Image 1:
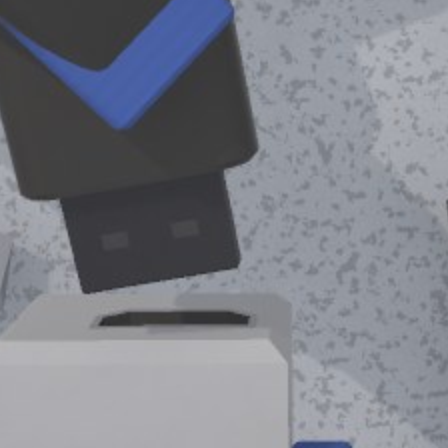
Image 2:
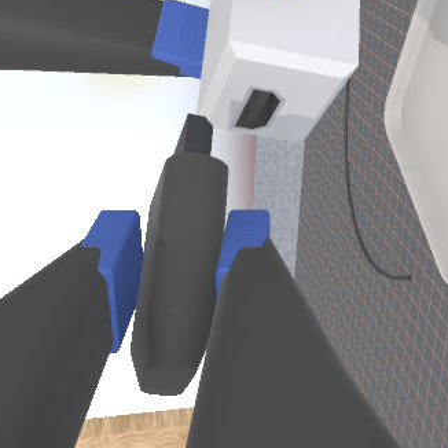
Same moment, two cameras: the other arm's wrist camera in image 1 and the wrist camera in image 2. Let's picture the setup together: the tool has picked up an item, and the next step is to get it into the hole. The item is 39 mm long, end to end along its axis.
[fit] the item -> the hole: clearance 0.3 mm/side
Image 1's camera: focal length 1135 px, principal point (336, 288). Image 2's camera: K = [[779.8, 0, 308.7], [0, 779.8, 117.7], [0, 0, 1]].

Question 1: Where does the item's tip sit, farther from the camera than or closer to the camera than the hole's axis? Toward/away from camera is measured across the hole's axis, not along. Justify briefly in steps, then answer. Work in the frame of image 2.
Image 2: leading end at (193, 139), hole at (258, 111)
Image 1: leading end at (164, 275), hole at (176, 318)
Let g be the gap along the axis, d the offset away from image 2's camera, and s the offset to the right in image 2
s ≈ -10.2 mm
In image 2 it looks 5.5 mm out along the axis: 0.89 g + 0.45 d + 0.02 s = 5.5
In image 1 it looks -0.9 mm across the axis (right is positive): 1.0 d - 0.03 s = -0.9
Solving: g = 7.0 mm, d = -1.2 mm
Answer: closer
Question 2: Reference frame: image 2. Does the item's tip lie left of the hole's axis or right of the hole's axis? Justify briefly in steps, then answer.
Leading end at (193, 139), hole at (258, 111)
Gap along the axis ≈ 7.0 mm
Pushed straight in, it lands at (197, 101)
Its miss has a component of 61.3 px left
Scale that way ≈ 6.01 px/mm
Offset = 61.3 / 6.01 = 10.2 mm
Answer: left
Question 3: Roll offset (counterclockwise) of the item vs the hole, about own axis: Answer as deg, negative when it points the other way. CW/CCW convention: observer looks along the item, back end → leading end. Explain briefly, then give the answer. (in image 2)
Across its leading end, its midline runs from (179, 136) to (206, 141)
Matched to the hole, that would run from (179, 137) to (206, 141)
So it's rolled about 1° clockwise
Answer: -1
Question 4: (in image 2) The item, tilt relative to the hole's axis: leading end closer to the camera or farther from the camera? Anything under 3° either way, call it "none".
farther
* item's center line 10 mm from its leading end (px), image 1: (140, 165)
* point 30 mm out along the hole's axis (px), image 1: (164, 7)
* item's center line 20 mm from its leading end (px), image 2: (181, 251)
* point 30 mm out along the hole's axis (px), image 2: (243, 287)
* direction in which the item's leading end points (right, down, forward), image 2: [0.00, -0.81, 0.59]
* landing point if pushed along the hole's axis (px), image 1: (167, 350)
